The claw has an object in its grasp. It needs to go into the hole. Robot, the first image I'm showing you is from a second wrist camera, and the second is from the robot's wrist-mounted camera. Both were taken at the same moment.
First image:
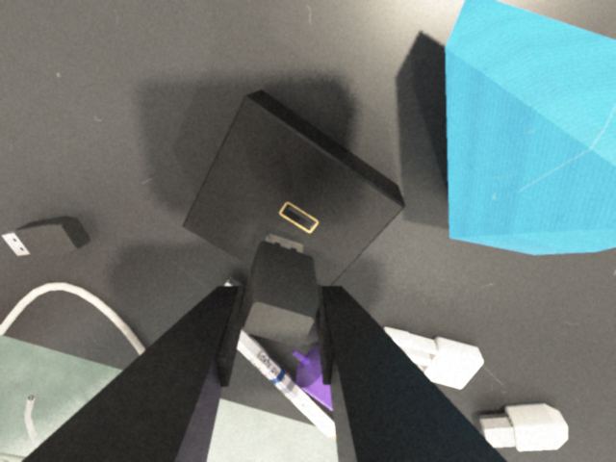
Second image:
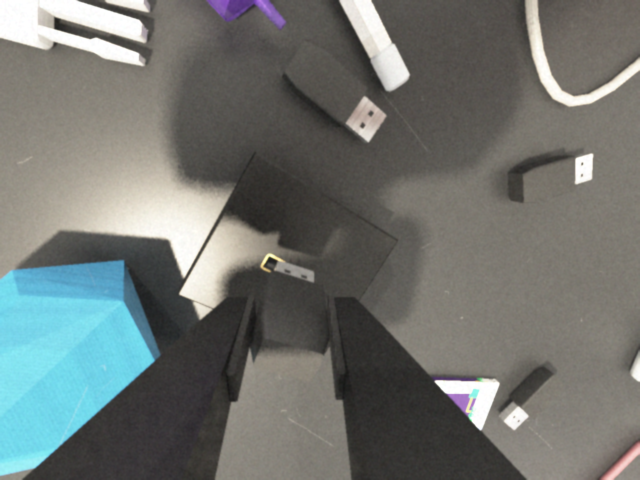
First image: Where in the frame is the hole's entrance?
(298, 217)
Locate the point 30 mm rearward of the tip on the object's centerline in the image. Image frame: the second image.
(290, 332)
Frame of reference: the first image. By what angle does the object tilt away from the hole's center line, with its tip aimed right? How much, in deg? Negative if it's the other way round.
-7
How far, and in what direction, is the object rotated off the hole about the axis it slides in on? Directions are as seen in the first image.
11 degrees counterclockwise
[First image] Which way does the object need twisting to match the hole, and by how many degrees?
Clockwise, 11°
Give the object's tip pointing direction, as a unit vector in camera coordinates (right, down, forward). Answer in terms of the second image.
[-0.05, -0.39, 0.92]
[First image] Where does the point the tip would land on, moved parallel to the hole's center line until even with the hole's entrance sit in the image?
(290, 226)
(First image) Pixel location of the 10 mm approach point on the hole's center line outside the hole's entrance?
(294, 231)
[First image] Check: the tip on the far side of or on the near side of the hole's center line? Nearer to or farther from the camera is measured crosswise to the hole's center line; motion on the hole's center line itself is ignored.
Far side
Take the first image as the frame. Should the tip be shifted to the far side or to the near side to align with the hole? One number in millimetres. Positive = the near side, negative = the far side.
4.4
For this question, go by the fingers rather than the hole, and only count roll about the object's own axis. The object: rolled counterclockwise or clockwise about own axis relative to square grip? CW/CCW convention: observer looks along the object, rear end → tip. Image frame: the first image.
Clockwise
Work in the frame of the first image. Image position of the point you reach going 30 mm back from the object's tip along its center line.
(280, 299)
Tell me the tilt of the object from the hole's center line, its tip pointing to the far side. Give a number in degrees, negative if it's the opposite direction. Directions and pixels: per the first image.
10
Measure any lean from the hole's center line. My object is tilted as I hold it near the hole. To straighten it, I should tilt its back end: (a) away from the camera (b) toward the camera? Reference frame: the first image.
a
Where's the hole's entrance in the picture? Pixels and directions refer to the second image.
(280, 268)
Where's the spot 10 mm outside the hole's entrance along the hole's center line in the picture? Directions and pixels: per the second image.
(283, 279)
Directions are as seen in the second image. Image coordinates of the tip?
(293, 271)
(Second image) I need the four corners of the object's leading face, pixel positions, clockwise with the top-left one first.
(278, 259), (314, 271), (309, 282), (273, 271)
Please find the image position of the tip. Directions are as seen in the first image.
(283, 244)
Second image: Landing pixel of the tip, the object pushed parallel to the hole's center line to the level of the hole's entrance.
(288, 258)
